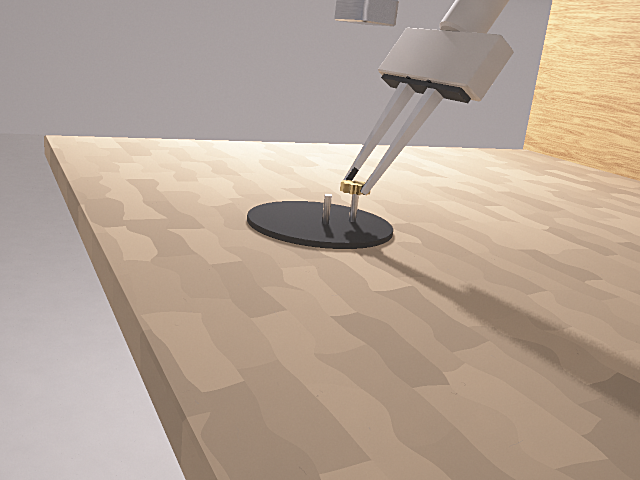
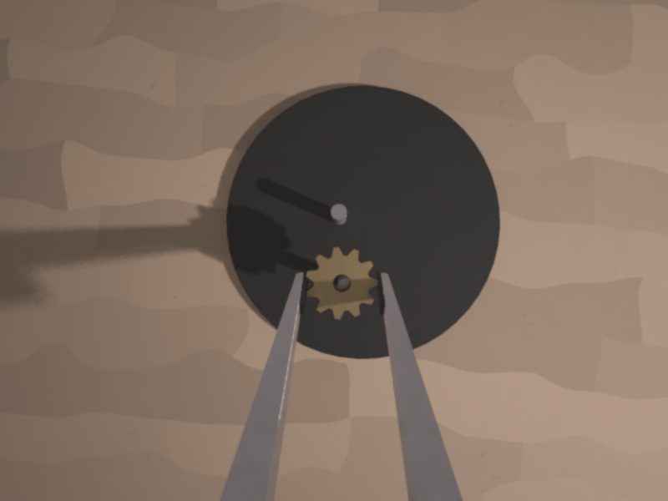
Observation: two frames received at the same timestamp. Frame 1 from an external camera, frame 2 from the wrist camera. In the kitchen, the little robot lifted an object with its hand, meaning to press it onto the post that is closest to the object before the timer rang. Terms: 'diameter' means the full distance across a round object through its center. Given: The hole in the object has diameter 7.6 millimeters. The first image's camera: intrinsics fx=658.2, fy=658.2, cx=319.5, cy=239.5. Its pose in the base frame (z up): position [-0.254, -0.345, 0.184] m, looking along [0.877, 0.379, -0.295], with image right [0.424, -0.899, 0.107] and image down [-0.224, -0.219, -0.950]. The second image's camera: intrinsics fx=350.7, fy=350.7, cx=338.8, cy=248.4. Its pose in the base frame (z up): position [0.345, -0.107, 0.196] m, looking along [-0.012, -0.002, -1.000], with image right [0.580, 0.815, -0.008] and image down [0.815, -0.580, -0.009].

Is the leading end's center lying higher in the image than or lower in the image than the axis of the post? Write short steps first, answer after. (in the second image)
Leading end at [341, 280], post at [345, 286]
Gap along the axis ≈ 2.0 mm
Pushed straight on, it lands at [341, 280]
Its miss has a component of 5.7 px toward the top of the picture
Scale that way ≈ 2.19 px/mm
Offset = 5.7 / 2.19 = 2.6 mm
Answer: Higher
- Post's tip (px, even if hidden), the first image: [355, 193]
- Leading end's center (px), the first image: [354, 192]
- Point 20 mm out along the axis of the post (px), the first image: [358, 174]
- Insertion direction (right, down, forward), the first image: [-0.11, 0.95, 0.29]
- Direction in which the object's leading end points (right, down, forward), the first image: [-0.11, 0.96, 0.25]
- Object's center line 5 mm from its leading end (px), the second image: [341, 282]
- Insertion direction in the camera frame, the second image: [0.01, 0.01, 1.00]
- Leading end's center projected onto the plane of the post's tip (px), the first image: [354, 194]
